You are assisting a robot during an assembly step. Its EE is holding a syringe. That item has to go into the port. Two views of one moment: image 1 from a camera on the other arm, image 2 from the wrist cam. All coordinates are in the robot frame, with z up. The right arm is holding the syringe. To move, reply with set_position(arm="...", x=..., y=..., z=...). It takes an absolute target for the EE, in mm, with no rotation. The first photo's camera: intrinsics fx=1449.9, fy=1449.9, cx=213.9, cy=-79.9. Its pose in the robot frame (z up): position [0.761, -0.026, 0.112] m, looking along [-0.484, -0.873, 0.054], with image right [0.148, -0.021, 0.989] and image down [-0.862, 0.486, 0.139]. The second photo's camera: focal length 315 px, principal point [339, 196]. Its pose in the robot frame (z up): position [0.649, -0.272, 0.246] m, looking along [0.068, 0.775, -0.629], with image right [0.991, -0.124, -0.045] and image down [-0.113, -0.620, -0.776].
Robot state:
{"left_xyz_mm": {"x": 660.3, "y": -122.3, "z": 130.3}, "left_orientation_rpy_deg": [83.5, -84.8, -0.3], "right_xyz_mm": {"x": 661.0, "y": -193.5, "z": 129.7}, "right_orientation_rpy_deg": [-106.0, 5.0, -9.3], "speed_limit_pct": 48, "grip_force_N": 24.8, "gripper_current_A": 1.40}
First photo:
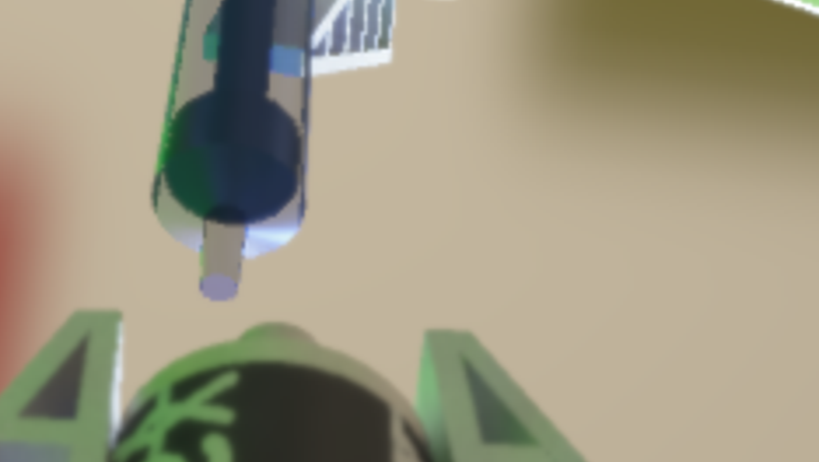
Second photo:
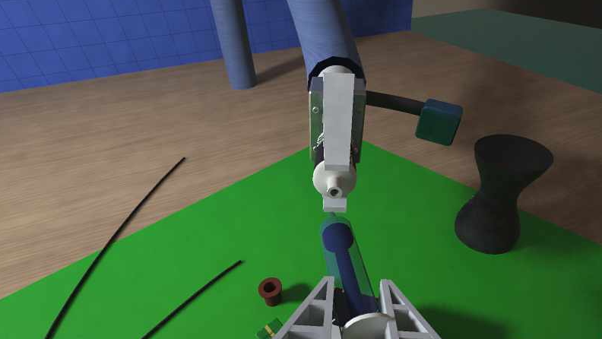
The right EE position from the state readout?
{"x": 661.0, "y": -193.5, "z": 129.7}
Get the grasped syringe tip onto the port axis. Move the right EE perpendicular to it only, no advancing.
set_position(arm="right", x=663.1, y=-193.3, z=135.8)
